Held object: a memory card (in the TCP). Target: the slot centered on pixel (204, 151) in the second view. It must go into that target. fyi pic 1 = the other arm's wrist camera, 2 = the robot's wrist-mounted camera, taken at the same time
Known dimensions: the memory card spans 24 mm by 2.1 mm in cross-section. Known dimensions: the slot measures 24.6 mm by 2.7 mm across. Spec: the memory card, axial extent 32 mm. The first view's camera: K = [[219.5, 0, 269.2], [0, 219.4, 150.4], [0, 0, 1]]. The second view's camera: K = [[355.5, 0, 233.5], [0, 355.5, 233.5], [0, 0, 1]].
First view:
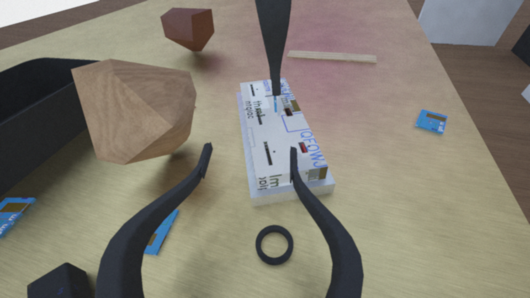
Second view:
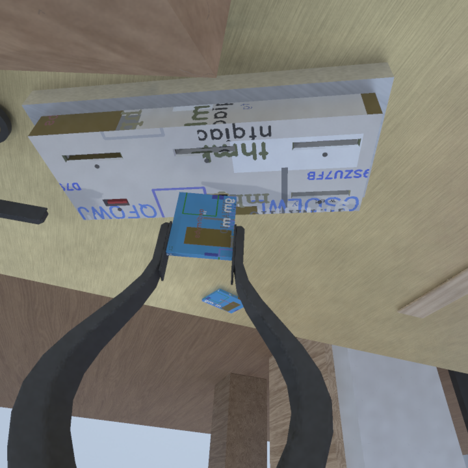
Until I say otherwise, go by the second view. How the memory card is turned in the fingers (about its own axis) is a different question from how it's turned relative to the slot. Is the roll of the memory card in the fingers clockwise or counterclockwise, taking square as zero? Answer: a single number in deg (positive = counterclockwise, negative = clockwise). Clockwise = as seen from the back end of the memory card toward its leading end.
-3

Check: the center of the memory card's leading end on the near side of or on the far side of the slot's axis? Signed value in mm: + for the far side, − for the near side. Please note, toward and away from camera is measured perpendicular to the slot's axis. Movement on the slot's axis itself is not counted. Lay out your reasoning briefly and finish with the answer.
The second view: leading end at (208, 195), slot at (204, 151)
The first view: leading end at (275, 104), slot at (259, 116)
Let g be the gap along the axis, d the offset away from the second view's camera, and s the offset to the right in the second view
s ≈ 4.1 mm
In the second view it looks 17.8 mm out along the axis: 0.63 g + 0.78 d - 0.02 s = 17.8
In the first view it looks 8.7 mm out along the axis: 0.81 g - 0.11 d + 0.57 s = 8.7
Solving: g = 9.9 mm, d = 14.9 mm
So: 14.9

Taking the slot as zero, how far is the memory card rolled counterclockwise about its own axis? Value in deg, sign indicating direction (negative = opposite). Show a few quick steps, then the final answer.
Across its leading end, its midline runs from (179, 193) to (236, 198)
Matched to the slot, that would run from (180, 196) to (236, 194)
So it's rolled about 10° clockwise
So: -10

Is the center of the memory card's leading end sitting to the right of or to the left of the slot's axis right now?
right
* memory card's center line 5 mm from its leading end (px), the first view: (275, 99)
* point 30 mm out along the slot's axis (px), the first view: (256, 85)
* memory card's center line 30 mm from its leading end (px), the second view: (199, 252)
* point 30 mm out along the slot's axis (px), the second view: (195, 205)
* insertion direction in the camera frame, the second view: [0.05, -0.78, 0.62]
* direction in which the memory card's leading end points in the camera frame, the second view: [0.05, -0.76, 0.65]
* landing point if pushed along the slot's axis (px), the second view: (210, 179)
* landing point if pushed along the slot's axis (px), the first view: (275, 113)
